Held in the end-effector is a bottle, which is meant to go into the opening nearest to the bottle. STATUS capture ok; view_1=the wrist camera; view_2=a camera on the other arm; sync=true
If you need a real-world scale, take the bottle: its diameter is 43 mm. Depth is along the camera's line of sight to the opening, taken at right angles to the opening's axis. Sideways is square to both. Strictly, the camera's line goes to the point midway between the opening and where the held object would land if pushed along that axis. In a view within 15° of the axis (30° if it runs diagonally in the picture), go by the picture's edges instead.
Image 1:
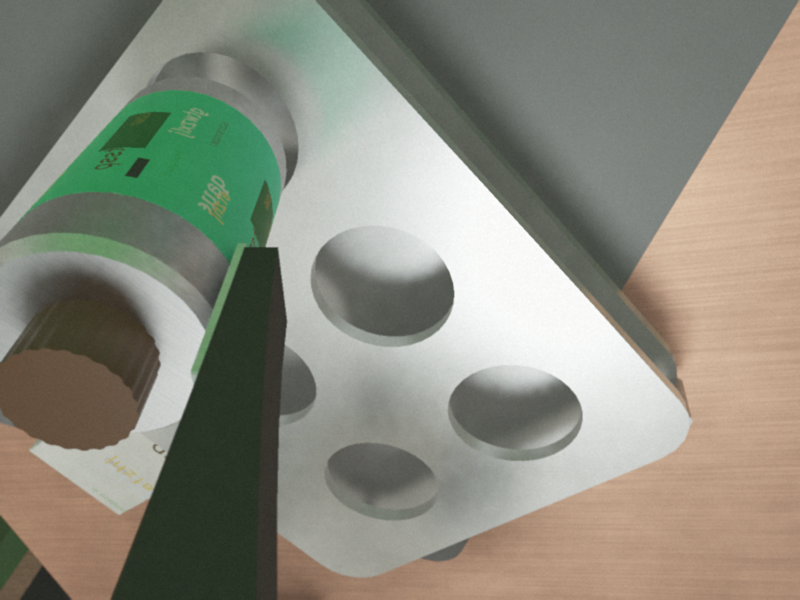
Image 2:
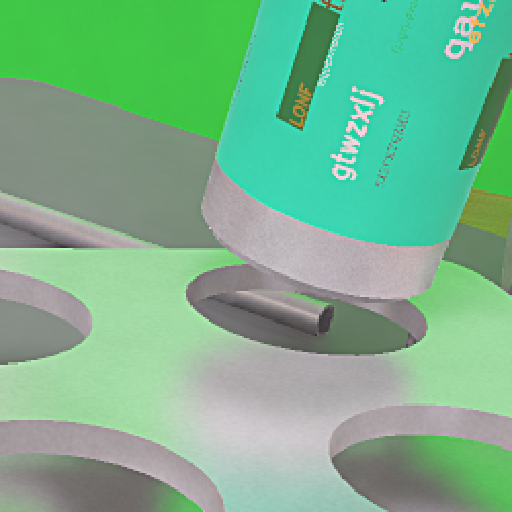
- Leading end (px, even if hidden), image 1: (203,157)

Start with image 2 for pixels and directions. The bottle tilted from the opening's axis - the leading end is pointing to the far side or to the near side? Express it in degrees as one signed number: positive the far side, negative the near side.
+3

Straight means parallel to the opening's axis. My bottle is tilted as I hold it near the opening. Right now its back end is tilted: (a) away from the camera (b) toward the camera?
b
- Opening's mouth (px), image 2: (306,306)
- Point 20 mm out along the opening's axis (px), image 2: (325,199)
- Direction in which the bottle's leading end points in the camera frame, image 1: [0.00, -0.59, 0.81]
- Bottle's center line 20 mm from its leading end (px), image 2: (351,142)
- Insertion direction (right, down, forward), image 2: [-0.12, 0.88, 0.47]
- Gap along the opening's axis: 11 mm
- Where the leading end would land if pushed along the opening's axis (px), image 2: (304,308)

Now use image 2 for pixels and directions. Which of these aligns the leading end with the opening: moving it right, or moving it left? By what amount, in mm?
0 mm
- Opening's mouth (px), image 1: (219,136)

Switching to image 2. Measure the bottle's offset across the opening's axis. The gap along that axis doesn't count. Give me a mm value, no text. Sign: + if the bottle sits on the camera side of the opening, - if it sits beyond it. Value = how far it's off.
1

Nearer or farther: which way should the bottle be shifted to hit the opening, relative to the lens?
Farther
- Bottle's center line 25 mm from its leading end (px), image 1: (177,203)
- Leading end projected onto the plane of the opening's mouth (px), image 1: (220,140)

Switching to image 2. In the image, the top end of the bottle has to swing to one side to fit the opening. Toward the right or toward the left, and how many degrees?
Toward the left, 9°

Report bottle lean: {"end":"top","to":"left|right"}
{"end":"top","to":"right"}
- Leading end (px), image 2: (314,249)

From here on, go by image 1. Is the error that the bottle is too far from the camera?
Yes

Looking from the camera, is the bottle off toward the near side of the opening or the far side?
Far side
